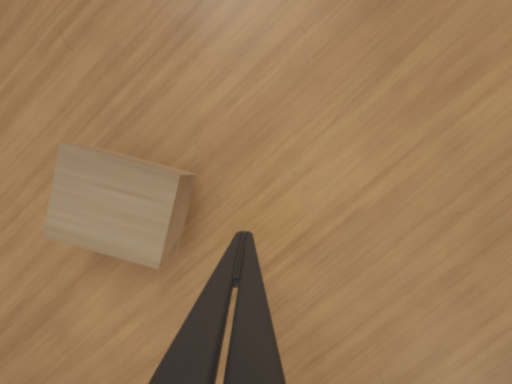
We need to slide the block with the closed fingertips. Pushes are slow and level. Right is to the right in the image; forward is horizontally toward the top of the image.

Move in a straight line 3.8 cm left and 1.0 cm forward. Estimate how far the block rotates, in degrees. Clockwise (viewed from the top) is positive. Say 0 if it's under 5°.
0

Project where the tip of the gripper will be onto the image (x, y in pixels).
(166, 213)

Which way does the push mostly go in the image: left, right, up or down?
left

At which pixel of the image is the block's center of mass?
(125, 203)

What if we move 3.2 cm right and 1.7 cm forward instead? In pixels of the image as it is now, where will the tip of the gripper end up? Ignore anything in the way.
(312, 200)

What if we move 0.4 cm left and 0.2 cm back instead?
(235, 238)
